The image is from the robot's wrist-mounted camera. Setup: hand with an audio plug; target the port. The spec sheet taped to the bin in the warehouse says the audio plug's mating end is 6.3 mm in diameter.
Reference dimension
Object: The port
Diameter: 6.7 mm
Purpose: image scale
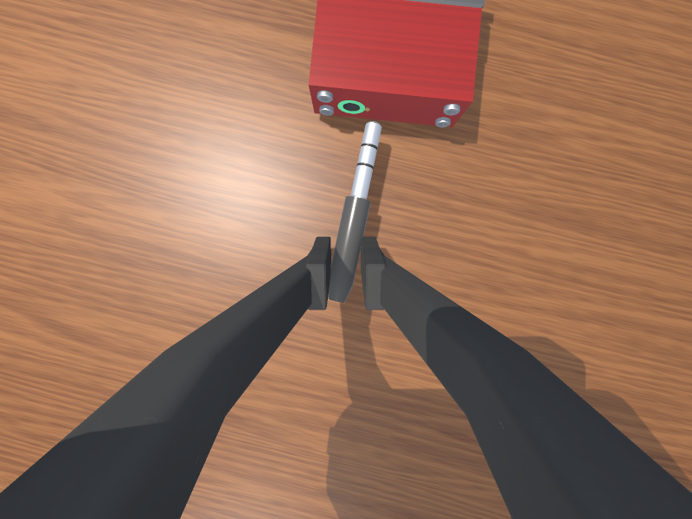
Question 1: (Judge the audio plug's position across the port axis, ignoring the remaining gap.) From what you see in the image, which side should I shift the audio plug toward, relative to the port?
The left
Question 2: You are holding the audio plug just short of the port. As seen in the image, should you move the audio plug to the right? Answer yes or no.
No
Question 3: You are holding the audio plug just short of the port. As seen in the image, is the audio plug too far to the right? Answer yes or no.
Yes
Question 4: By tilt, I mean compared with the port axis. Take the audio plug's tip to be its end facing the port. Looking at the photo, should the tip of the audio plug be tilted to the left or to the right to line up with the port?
To the left.
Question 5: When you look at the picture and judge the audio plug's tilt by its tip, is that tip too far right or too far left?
The tip is too far right.
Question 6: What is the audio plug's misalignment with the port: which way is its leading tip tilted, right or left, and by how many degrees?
Right, 6.1 degrees
